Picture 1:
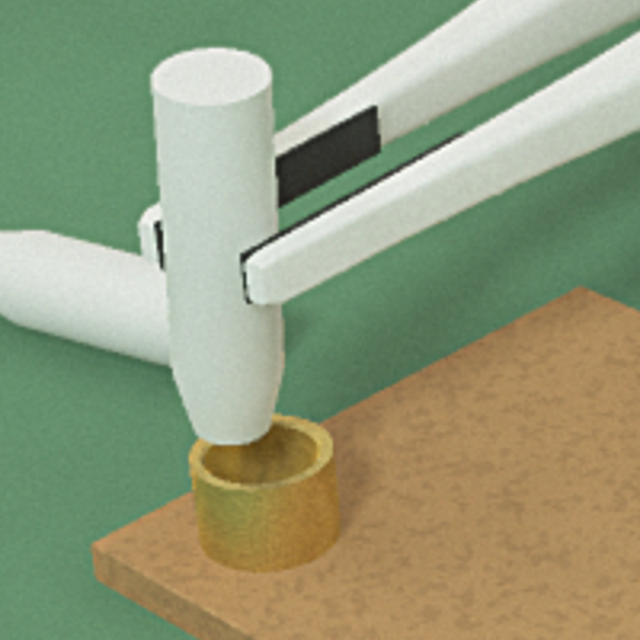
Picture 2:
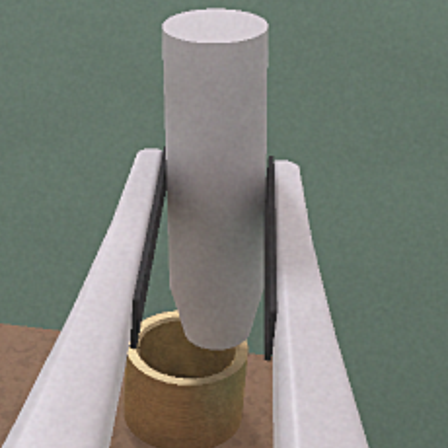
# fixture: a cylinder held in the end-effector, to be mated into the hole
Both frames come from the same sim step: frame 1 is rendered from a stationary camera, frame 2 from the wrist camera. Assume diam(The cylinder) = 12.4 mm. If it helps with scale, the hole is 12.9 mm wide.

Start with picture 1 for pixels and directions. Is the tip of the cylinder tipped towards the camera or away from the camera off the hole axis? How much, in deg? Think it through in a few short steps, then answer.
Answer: Tip at (231, 423)
30 mm back along its center line: (217, 184)
If it were straight, that would be at (202, 179)
The difference has a component of 6.5 px towards the camera
At about 4.24 px/mm, that's 6.5 / 4.24 = 1.5 mm
Its upper end leans asin(1.5 / 30) = 3° that way, so its tip points away from the camera
Answer: 3° away
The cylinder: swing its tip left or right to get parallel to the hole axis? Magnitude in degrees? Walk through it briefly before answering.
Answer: Tip at (231, 423)
30 mm back along its center line: (217, 184)
If it were straight, that would be at (202, 179)
The difference has a component of 14.5 px right
At about 9.4 px/mm, that's 14.5 / 9.4 = 1.5 mm
Its upper end leans asin(1.5 / 30) = 3° that way, so its tip points left
Answer: 3° right
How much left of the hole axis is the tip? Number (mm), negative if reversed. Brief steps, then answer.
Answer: Tip at (231, 423), hole at (261, 452)
Gap along the axis ≈ 2.5 mm
Pushed straight in, it lands at (234, 443)
Its miss has a component of 25.9 px left
Scale that way ≈ 8.93 px/mm
Offset = 25.9 / 8.93 = 2.9 mm
Answer: 2.9
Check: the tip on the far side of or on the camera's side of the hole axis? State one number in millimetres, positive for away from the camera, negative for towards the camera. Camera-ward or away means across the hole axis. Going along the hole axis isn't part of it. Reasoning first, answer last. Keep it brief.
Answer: Picture 1: tip at (231, 423), hole at (261, 452)
Picture 2: tip at (217, 329), hole at (187, 345)
Let g be the gap along the axis, d the offset away from picture 1's camera, and s the offset to the right in picture 1
s ≈ -2.9 mm
In picture 1 it looks 3.5 mm out along the axis: 0.86 g + 0.51 d = 3.5
In picture 2 it looks 2.3 mm out along the axis: 0.81 g - 0.4 d - 0.43 s = 2.3
Solving: g = 2.6 mm, d = 2.5 mm
Answer: 2.5
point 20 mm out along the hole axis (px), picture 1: (242, 292)
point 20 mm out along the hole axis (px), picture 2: (196, 213)
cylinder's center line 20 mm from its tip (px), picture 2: (216, 195)
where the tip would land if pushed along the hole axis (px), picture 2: (216, 345)
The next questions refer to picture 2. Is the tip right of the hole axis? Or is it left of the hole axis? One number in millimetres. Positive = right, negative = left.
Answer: 3.8
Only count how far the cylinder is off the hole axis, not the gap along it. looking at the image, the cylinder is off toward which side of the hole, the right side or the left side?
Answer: the right side
